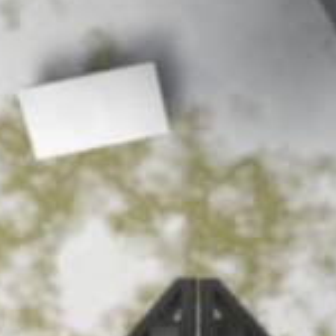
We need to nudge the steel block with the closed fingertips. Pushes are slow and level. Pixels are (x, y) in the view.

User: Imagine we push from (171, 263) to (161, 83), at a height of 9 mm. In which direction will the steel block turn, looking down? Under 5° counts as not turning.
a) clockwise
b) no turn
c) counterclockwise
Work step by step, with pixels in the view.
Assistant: In the view, it goes mostly up.
The center of mass is at (98, 107).
The push's line passes right of the center of mass.
Pushing up, right of the center of mass, turns it counterclockwise.
Answer: c
